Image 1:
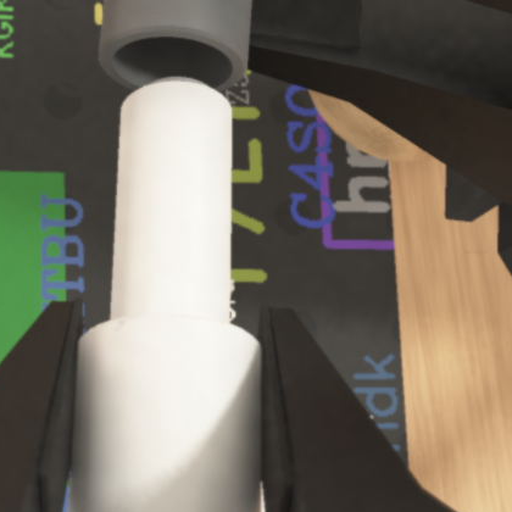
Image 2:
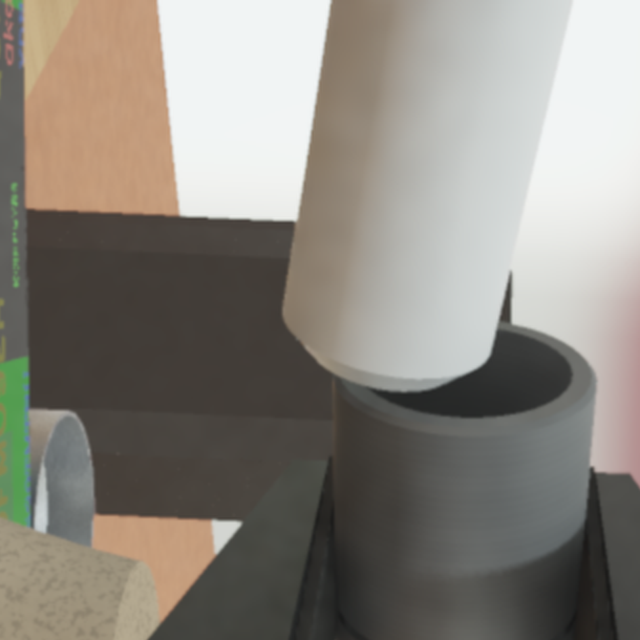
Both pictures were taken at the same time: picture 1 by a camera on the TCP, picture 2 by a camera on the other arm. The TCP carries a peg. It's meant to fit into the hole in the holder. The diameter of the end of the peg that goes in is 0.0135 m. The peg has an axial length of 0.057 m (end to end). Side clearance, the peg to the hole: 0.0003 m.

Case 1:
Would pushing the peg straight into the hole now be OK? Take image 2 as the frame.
No. Swing the peg's tail end 10° to the left, pivoting on its leading end. Shift the peg 5 mm to the right and 1 mm further from the camera. Then guide it straight in.
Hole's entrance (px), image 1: [172, 66]
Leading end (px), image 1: [176, 100]
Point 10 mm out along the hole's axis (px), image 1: [165, 147]
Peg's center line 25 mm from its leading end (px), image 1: [170, 288]
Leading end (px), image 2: [382, 354]
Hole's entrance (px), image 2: [465, 369]
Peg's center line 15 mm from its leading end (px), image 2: [426, 128]
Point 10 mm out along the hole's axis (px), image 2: [471, 222]
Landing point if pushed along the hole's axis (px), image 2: [382, 376]
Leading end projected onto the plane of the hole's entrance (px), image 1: [177, 88]
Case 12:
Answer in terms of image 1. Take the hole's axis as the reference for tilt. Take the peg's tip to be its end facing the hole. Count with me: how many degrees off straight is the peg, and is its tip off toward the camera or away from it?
9 degrees, away from the camera.
